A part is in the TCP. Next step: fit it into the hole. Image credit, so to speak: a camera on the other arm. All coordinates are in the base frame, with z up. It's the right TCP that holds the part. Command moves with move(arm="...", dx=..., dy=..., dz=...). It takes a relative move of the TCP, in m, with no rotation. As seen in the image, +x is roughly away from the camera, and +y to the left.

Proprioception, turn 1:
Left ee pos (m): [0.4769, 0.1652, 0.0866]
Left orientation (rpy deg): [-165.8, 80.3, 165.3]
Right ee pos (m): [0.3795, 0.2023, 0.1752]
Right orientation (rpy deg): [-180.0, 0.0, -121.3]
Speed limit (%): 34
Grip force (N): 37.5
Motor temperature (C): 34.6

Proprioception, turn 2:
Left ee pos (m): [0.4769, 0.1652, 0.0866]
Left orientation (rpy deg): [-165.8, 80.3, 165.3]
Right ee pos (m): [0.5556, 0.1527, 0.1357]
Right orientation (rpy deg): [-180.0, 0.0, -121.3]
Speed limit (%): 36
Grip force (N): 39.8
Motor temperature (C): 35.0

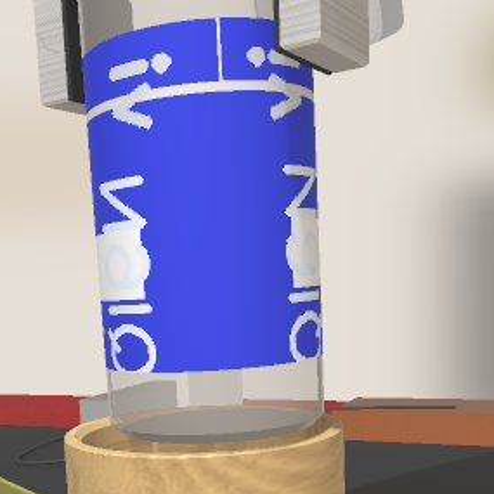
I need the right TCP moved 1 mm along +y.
move(arm="right", dx=0.0000, dy=0.0010, dz=0.0000)
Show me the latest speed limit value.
36%
